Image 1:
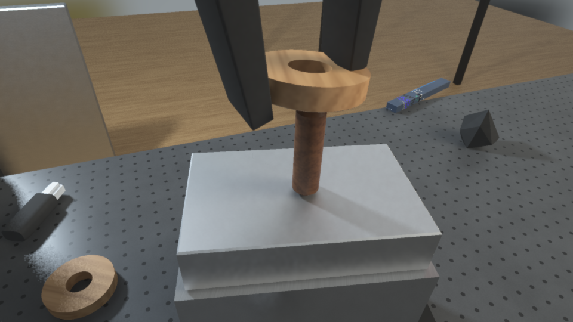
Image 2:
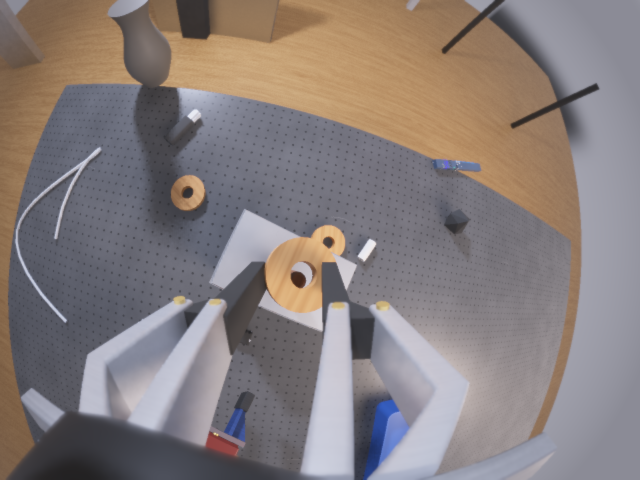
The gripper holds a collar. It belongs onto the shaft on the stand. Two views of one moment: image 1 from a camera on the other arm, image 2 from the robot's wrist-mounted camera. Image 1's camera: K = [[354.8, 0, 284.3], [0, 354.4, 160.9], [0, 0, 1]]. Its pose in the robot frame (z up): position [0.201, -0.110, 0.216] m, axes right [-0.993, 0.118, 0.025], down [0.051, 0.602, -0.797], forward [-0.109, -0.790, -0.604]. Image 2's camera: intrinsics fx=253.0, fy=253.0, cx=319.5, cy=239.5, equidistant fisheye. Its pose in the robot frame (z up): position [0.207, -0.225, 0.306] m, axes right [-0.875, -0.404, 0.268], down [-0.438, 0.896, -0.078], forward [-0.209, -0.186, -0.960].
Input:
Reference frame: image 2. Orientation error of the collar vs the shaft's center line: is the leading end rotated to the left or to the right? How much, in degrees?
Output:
5° left

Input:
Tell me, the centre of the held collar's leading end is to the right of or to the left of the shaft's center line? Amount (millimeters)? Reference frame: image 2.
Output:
0.3 mm right

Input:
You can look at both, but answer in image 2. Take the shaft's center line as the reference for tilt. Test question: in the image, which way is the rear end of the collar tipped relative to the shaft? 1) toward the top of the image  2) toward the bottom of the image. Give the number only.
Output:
1

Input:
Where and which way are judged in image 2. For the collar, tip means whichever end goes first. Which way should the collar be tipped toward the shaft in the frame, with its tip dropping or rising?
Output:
rising

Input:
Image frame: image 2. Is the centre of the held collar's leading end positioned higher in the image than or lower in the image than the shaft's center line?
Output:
higher

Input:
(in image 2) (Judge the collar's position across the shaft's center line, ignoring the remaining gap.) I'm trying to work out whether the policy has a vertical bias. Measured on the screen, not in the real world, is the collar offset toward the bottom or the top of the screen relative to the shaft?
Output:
Top
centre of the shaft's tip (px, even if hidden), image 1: (311, 105)
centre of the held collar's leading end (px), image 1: (307, 88)
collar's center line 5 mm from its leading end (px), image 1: (308, 75)
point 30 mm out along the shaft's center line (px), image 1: (318, 22)
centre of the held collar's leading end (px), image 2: (299, 275)
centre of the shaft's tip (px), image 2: (297, 281)
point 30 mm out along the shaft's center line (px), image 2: (308, 285)
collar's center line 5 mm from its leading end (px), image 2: (302, 275)
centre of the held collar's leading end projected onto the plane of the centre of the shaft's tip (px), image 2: (298, 274)
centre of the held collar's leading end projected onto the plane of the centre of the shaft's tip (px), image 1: (306, 100)

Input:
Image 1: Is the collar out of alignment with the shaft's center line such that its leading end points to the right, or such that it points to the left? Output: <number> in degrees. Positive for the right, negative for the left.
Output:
-3
